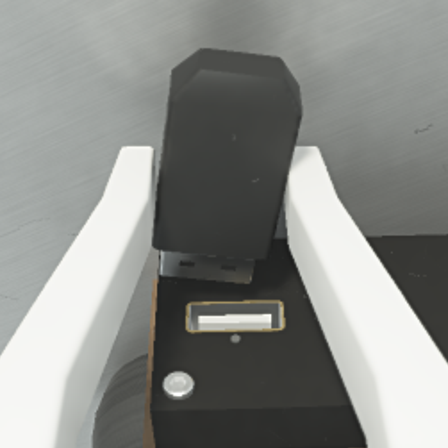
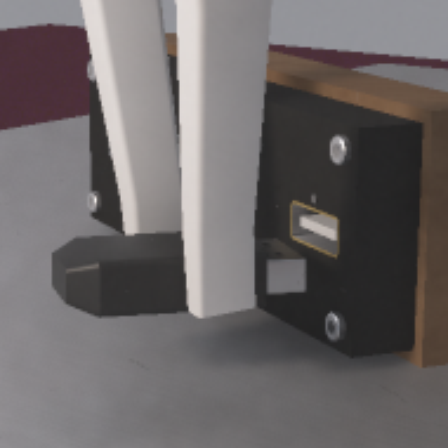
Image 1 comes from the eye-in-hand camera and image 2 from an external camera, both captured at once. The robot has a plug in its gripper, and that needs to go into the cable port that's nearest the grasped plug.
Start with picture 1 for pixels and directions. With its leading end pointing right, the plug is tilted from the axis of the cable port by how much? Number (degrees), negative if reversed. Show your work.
Leading end at (205, 268)
50 mm back along its center line: (240, 65)
If it were straight, that would be at (195, 63)
The difference has a component of 45.0 px right
At about 5.64 px/mm, that's 45.0 / 5.64 = 8.0 mm
Its rear end leans asin(8.0 / 50) = 9° that way, so its leading end points left
Final answer: -9
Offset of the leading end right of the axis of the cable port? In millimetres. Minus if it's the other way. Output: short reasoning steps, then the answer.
Leading end at (205, 268), cable port at (235, 316)
Gap along the axis ≈ 8.7 mm
Pushed straight in, it lands at (206, 297)
Its miss has a component of 27.3 px left
Scale that way ≈ 4.65 px/mm
Offset = 27.3 / 4.65 = 5.9 mm
Final answer: -5.9
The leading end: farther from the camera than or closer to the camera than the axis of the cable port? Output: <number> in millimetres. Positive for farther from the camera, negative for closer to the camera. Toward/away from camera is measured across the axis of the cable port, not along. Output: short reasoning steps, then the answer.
Picture 1: leading end at (205, 268), cable port at (235, 316)
Picture 2: leading end at (291, 264), cable port at (314, 228)
Let g be the gap along the axis, d the offset away from picture 1's camera, and s the offset to the right in picture 1
s ≈ -5.9 mm
In picture 1 it looks 10.2 mm out along the axis: 0.68 g + 0.73 d + 0.02 s = 10.2
In picture 2 it looks 7.2 mm across the axis (down is positive): 0.97 d - 0.23 s = 7.2
Solving: g = 8.7 mm, d = 6.0 mm
Final answer: 6.0
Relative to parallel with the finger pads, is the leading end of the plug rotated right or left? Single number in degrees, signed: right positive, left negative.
-8
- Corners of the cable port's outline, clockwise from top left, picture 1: (189, 304), (280, 302), (282, 328), (188, 330)
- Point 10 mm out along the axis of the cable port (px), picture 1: (234, 283)
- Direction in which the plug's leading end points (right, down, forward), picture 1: [-0.16, 0.77, 0.62]
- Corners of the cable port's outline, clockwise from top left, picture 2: (293, 202), (337, 220), (336, 255), (292, 236)
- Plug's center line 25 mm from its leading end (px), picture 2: (177, 271)
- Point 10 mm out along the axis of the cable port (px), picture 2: (273, 232)
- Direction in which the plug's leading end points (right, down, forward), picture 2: [0.99, -0.05, 0.14]
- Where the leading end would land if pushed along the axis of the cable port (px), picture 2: (327, 260)
